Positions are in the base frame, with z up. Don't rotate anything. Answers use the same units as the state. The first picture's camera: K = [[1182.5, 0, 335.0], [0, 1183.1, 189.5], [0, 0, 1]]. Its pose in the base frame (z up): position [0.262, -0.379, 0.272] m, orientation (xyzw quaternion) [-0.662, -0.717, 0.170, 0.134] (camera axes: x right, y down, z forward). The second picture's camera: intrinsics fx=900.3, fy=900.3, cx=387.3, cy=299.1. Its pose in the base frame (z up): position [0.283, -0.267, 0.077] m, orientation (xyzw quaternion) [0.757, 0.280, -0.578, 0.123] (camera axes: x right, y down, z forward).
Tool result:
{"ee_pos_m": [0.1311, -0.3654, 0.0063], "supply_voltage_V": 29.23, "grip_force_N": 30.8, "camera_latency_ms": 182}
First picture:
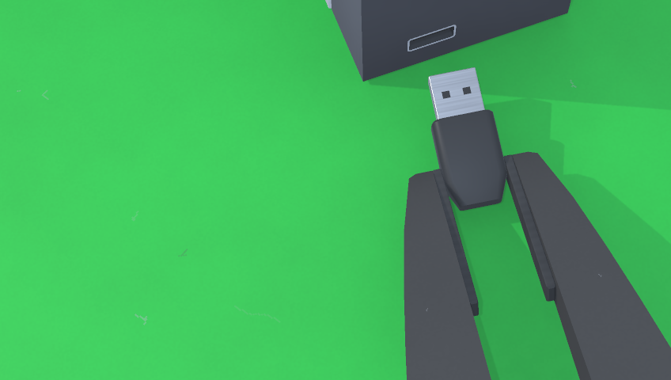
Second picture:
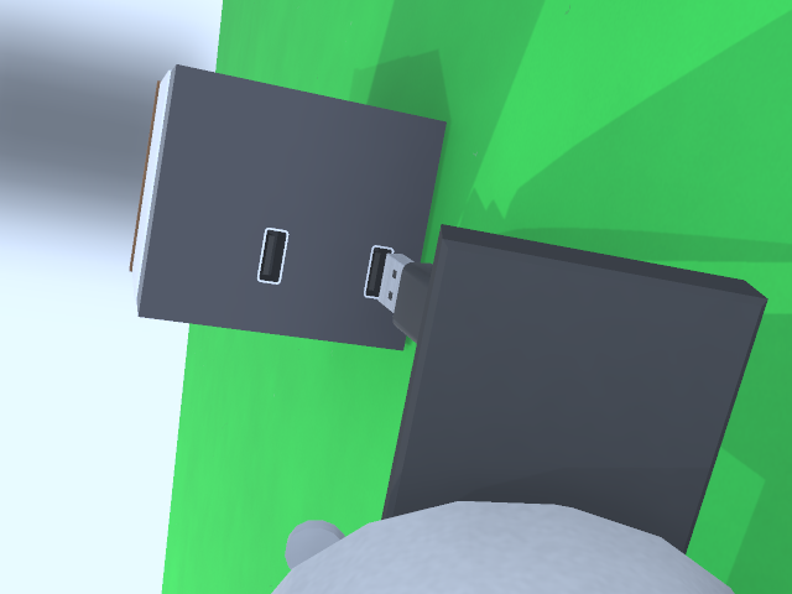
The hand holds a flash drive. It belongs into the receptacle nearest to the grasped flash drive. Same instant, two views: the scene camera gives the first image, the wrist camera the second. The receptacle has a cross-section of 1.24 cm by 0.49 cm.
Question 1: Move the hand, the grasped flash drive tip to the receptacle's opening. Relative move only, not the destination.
[-0.0107, -0.0055, -0.0006]

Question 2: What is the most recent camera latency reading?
182 ms
